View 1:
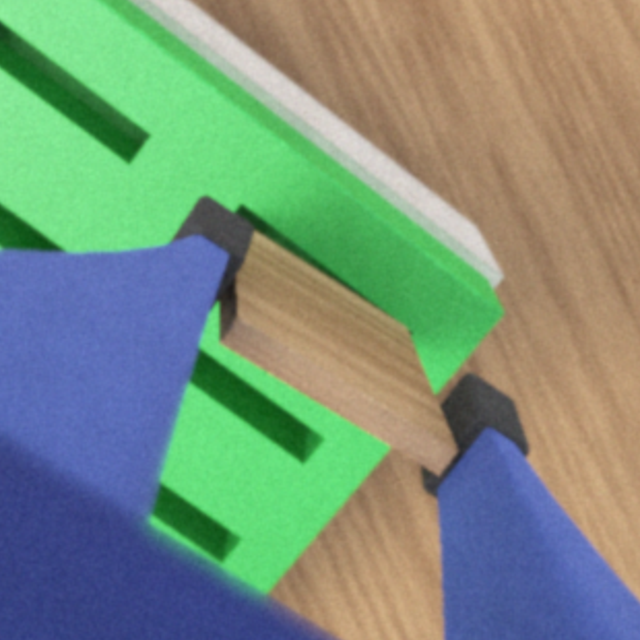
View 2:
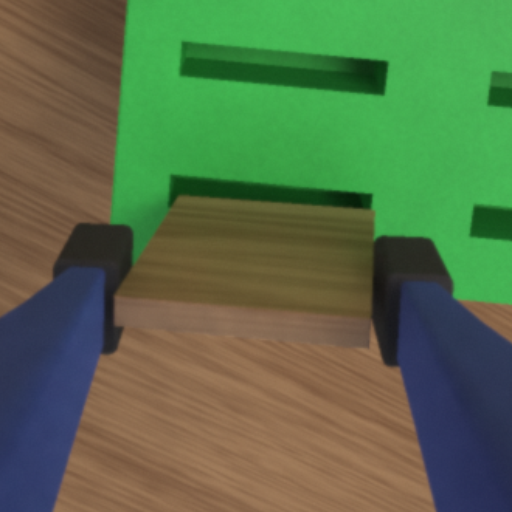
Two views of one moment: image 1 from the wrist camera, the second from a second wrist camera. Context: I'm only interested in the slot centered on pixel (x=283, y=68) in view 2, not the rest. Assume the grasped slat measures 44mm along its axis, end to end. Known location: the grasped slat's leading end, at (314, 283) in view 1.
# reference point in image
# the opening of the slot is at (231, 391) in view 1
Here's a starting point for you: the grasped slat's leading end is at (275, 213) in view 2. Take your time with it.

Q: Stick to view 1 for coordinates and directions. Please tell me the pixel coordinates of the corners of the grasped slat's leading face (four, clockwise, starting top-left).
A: (233, 216), (406, 326), (391, 346), (218, 238)
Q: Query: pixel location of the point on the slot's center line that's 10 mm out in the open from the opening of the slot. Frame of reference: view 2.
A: (284, 80)
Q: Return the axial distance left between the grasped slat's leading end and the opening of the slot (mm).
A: 5
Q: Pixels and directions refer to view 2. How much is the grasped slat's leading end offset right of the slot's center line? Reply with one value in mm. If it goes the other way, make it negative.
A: -1
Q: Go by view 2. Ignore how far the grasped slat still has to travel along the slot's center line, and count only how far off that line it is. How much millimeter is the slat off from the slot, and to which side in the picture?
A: 1 mm to the left
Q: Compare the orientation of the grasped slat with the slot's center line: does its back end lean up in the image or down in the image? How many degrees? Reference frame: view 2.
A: 1 degree up
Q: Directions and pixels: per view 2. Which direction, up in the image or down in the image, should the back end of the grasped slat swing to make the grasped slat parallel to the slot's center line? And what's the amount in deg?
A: 1 degree down
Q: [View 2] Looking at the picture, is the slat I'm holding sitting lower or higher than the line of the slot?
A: lower
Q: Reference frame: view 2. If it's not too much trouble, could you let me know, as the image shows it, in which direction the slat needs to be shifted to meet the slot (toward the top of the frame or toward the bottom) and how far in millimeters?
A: Toward the top of the frame, 23 mm
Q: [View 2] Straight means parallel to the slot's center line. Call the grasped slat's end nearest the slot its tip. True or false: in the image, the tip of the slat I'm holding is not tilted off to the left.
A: True
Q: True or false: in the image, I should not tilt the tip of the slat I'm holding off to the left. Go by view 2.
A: False
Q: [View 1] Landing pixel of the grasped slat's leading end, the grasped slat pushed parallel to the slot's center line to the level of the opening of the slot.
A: (314, 276)
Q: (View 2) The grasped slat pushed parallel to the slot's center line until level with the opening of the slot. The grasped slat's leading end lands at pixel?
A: (275, 205)
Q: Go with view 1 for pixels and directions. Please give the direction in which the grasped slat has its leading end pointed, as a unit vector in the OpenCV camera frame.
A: [-0.09, -0.36, 0.93]
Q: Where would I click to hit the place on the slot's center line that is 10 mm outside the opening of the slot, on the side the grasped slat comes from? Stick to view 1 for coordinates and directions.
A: (226, 412)
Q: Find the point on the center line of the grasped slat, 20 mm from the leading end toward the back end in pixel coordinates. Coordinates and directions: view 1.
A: (325, 328)
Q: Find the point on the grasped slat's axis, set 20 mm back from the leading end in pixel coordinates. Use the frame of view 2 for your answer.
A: (261, 255)
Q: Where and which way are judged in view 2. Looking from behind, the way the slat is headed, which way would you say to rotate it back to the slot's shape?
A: Clockwise.
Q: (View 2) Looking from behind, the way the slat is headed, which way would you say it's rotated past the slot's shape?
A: Counterclockwise.
